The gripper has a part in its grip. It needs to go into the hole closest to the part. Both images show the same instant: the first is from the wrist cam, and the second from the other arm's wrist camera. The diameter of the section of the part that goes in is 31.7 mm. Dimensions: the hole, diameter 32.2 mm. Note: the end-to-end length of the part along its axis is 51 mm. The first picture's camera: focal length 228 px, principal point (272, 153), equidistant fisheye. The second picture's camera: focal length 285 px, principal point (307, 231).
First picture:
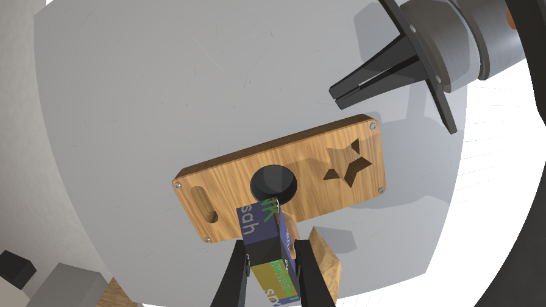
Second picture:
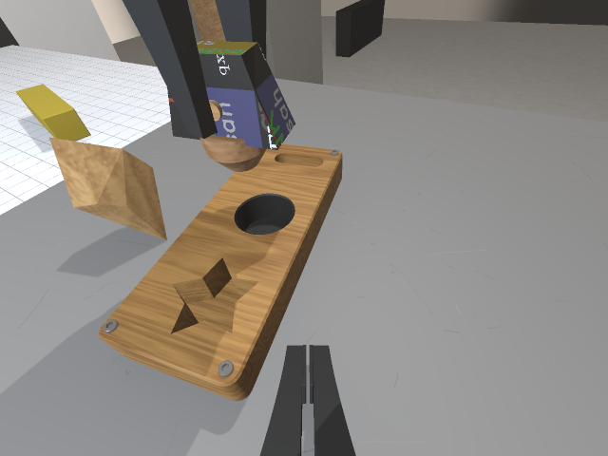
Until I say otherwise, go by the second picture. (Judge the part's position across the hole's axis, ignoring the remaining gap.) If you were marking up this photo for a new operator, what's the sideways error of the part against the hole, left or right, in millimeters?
Left, 4.5 mm

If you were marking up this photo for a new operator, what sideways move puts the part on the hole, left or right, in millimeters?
Right, 4.5 mm

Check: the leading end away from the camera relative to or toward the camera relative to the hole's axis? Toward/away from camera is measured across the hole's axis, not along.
away

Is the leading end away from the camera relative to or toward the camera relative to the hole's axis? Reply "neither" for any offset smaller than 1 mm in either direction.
away

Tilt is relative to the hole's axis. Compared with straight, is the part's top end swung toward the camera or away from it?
The top end is swung toward the camera.

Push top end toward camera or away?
away

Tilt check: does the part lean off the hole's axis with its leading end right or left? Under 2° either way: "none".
none
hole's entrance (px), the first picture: (273, 186)
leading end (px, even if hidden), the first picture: (269, 222)
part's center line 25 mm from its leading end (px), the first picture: (272, 248)
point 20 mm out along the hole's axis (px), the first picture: (274, 201)
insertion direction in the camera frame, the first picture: [-0.04, -0.33, 0.94]
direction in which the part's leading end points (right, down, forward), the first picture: [-0.08, -0.31, 0.95]
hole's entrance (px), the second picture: (264, 212)
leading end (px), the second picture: (243, 161)
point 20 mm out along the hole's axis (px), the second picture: (257, 183)
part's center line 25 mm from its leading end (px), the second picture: (229, 114)
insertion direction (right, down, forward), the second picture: [0.07, 0.69, 0.72]
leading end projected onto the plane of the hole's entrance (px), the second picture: (253, 201)
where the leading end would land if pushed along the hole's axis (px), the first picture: (268, 200)

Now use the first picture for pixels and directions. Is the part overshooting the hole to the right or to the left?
left

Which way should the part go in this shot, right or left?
It should go right.
